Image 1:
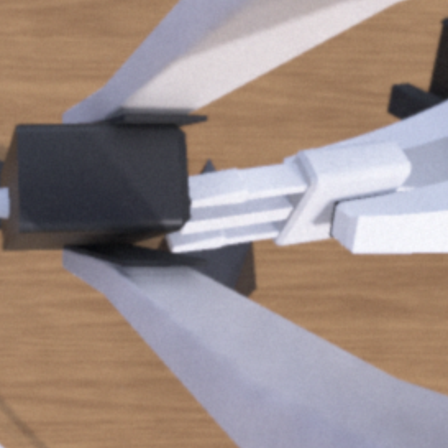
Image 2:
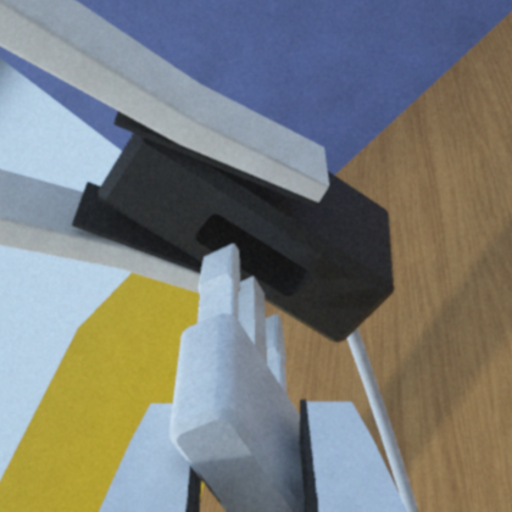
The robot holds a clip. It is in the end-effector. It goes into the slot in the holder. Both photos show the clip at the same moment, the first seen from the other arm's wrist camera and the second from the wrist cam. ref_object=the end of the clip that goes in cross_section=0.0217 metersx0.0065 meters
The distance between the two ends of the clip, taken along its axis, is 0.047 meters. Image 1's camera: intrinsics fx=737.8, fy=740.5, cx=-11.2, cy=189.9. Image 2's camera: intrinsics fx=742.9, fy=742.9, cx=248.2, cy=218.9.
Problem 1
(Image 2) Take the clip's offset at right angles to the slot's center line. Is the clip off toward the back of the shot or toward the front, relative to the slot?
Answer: Toward the back
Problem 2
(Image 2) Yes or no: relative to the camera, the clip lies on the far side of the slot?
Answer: Yes
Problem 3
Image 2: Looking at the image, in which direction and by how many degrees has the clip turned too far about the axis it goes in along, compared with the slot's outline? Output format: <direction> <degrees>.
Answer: clockwise 28
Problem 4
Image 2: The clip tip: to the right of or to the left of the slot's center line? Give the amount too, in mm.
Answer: Left, 0.5 mm
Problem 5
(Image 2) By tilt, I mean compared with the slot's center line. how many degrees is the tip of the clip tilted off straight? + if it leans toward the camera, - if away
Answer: -5°
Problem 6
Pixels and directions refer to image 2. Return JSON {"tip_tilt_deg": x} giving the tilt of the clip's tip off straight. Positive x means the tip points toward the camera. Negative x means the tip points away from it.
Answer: {"tip_tilt_deg": -5}
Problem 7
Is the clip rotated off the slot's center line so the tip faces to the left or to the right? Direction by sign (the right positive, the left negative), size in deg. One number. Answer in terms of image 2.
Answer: -7
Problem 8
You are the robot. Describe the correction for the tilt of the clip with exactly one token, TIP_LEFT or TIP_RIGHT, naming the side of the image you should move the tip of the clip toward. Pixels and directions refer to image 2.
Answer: TIP_RIGHT
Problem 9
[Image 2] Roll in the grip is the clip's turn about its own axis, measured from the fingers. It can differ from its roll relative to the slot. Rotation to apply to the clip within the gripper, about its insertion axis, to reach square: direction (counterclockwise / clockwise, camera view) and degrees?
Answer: clockwise, 27°
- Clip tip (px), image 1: (176, 216)
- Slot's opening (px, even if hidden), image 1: (147, 200)
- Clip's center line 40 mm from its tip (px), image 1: (348, 191)
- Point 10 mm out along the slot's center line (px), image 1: (193, 199)
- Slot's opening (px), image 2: (253, 256)
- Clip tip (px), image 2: (243, 290)
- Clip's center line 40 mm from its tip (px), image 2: (243, 446)
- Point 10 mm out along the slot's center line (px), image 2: (246, 287)
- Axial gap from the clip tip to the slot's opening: 6.4 mm
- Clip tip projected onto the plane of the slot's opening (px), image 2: (247, 270)
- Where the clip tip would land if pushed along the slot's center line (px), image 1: (147, 217)
